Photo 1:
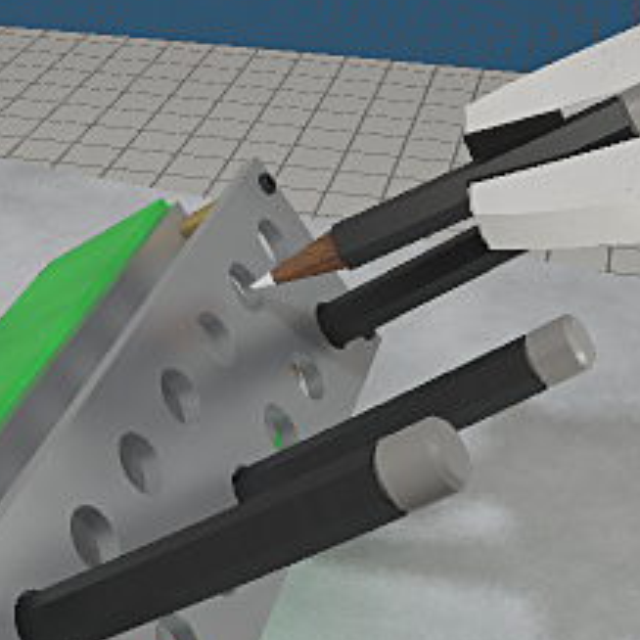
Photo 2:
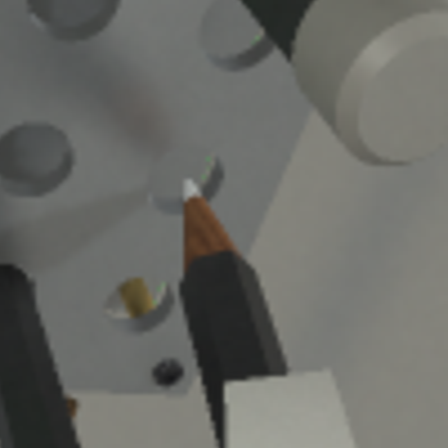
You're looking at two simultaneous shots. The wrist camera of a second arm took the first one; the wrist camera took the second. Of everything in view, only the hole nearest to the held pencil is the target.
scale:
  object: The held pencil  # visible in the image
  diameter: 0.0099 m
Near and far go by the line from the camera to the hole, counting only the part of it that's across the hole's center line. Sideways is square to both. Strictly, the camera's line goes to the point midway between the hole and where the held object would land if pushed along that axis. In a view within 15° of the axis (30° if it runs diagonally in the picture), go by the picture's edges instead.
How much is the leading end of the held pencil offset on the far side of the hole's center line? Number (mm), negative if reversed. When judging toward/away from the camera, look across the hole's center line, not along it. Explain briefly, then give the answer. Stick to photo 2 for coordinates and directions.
Photo 2: leading end at (188, 182), hole at (185, 181)
Photo 1: leading end at (252, 287), hole at (246, 287)
Let g be the gap along the axis, d the offset away from photo 2's camera, and s the offset to the right in photo 2
s ≈ 0.3 mm
In photo 2 it looks 0.3 mm out along the axis: 0.6 g + 0.8 d = 0.3
In photo 1 it looks 1.1 mm out along the axis: 0.9 g + 0.23 d - 0.38 s = 1.1
Solving: g = 1.6 mm, d = -0.8 mm
So: -0.8
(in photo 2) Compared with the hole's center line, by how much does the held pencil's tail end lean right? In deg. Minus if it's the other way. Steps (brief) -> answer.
Leading end at (188, 182)
30 mm back along its center line: (232, 334)
If it were straight, that would be at (262, 318)
The difference has a component of 33.8 px left
At about 8.47 px/mm, that's 33.8 / 8.47 = 4.0 mm
Its tail end leans asin(4.0 / 30) = 8° that way, so its leading end points right
So: -8
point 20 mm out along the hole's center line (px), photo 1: (328, 244)
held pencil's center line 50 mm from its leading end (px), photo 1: (479, 185)
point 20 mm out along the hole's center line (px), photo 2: (231, 266)
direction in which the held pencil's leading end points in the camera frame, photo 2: [-0.14, -0.75, 0.65]
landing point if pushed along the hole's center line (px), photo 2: (185, 176)
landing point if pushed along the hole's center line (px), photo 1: (246, 290)
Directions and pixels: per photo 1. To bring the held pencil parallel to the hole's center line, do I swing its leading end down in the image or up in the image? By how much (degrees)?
down, 4 degrees
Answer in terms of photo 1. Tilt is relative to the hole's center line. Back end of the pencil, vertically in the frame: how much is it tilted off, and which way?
4°, down
